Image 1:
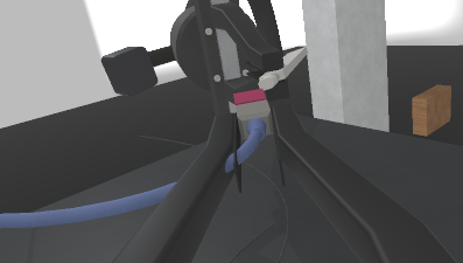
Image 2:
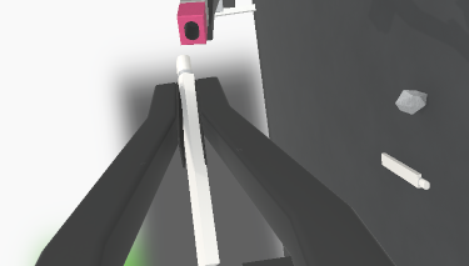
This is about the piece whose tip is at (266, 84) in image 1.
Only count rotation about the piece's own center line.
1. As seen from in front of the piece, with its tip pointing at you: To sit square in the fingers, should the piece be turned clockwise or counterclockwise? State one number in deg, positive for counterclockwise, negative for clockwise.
-14
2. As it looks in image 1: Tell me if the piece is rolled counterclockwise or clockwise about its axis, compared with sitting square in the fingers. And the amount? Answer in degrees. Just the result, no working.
counterclockwise, 14°
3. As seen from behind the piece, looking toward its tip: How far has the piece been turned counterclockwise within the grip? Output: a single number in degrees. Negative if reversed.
-14
